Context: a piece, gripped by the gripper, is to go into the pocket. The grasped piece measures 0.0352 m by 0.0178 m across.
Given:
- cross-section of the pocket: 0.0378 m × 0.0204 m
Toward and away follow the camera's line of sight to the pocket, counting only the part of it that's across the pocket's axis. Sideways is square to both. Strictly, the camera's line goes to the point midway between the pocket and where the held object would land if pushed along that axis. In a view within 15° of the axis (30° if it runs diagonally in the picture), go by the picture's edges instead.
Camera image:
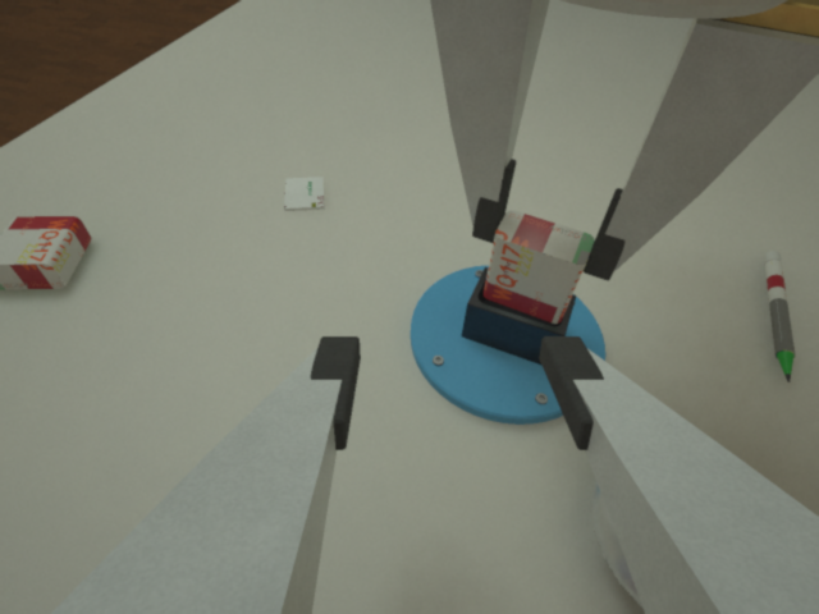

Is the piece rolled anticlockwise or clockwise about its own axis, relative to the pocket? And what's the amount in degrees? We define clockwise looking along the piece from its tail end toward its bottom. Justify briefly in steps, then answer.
Across its bottom, its midline runs from (488, 283) to (565, 310)
Matched to the pocket, that would run from (487, 284) to (565, 309)
So it's rolled about 2° clockwise
=> clockwise, 2 degrees

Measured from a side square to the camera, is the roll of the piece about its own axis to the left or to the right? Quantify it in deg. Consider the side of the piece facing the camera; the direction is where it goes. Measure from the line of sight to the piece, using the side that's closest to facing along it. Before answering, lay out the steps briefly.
Across its bottom, its midline runs from (488, 283) to (565, 310)
Square to the camera, that would run from (487, 285) to (565, 308)
So it's rolled about 5° to the left
=> left, 5 degrees

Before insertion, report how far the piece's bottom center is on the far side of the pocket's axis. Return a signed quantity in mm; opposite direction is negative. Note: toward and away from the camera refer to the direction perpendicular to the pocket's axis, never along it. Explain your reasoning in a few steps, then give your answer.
Bottom at (525, 296), pocket at (522, 299)
Gap along the axis ≈ 2.1 mm
Pushed straight in, it lands at (524, 299)
Its miss has a component of 0.0 px nearer to the camera
Scale that way ≈ 1.61 px/mm
Offset = 0.0 / 1.61 = 0.0 mm
=> 0.0

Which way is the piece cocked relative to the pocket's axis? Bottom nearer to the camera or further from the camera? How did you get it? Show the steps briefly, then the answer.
If it were straight, the piece would be seen about 45° from end-on
It's seen about 40° from end-on
Its tail end leans 45 - 40 = 5° nearer to the camera, so its bottom points further from the camera
=> further
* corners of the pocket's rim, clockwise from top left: (488, 271), (569, 297), (560, 329), (475, 301)
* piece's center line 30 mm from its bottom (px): (540, 249)
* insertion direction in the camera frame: [-0.03, 0.66, 0.75]
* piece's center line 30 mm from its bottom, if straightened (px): (541, 245)
